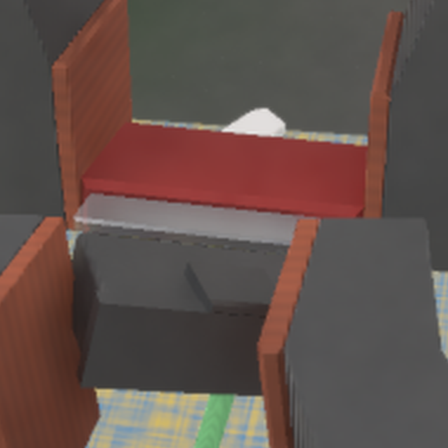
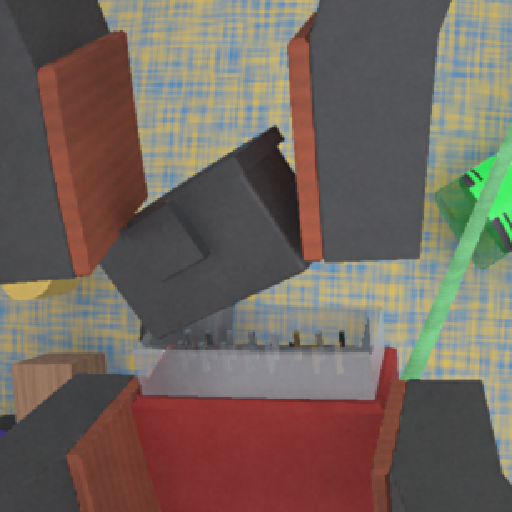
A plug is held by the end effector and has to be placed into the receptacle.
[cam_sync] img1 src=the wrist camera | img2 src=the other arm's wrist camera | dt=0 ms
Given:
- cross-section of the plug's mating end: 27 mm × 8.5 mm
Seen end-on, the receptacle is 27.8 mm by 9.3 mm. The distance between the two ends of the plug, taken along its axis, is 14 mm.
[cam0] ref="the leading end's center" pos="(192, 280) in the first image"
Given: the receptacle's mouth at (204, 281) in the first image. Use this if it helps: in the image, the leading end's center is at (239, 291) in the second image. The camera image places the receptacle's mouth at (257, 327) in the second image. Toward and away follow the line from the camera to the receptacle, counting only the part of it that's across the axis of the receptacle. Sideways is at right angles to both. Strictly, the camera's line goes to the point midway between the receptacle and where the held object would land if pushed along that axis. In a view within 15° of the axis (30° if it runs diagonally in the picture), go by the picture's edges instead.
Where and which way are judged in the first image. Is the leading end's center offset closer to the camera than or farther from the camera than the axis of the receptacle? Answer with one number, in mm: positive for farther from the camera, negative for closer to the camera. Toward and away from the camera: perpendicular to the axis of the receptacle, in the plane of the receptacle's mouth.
-4.0
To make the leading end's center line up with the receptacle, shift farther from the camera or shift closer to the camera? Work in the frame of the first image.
farther
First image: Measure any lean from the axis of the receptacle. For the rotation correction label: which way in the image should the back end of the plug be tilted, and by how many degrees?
Left, 28°
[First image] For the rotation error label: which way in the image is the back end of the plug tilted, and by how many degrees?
Right, 28°
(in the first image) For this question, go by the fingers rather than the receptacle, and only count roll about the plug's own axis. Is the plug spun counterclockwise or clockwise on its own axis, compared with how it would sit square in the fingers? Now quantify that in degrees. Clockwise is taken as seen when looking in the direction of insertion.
clockwise, 23°
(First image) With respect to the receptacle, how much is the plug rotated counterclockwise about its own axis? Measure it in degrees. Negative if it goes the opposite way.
-16
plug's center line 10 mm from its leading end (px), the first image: (221, 332)
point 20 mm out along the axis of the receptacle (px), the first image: (161, 380)
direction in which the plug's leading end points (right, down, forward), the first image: [-0.50, -0.41, 0.77]
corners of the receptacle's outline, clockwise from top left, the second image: (170, 309), (369, 310), (360, 347), (146, 344)
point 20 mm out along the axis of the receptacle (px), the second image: (238, 177)
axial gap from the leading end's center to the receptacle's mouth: 7.3 mm
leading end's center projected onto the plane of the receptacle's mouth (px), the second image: (247, 344)
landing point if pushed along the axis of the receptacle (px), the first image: (207, 248)
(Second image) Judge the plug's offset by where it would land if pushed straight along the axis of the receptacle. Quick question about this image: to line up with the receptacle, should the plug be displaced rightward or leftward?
It should be displaced rightward.
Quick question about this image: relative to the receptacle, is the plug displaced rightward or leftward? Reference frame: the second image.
It's displaced leftward.
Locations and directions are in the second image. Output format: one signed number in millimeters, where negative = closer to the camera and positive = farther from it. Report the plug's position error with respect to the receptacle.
-3.9
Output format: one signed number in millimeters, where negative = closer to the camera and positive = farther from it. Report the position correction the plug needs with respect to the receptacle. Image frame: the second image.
3.9
